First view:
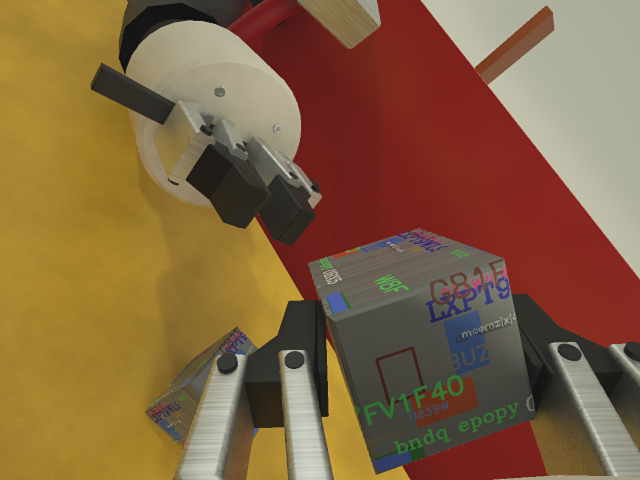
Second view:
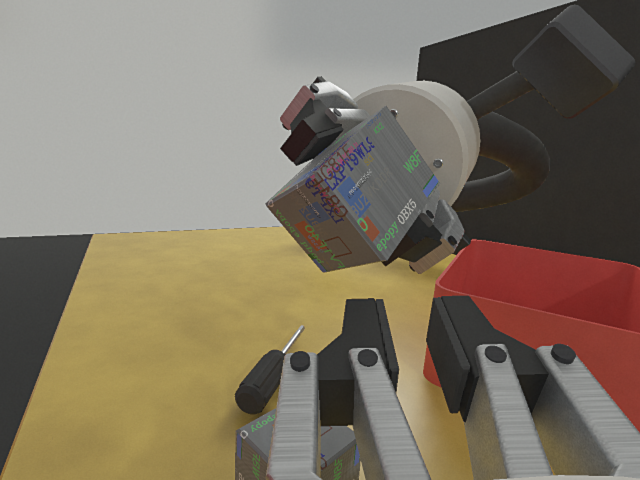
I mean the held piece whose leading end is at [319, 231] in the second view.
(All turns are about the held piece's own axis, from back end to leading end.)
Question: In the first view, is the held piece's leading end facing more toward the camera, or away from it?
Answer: away

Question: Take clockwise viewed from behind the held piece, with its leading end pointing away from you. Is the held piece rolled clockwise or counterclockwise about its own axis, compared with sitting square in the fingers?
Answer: counterclockwise

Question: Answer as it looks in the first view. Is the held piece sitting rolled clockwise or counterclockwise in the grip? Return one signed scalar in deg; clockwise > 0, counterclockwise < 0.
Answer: -14.5
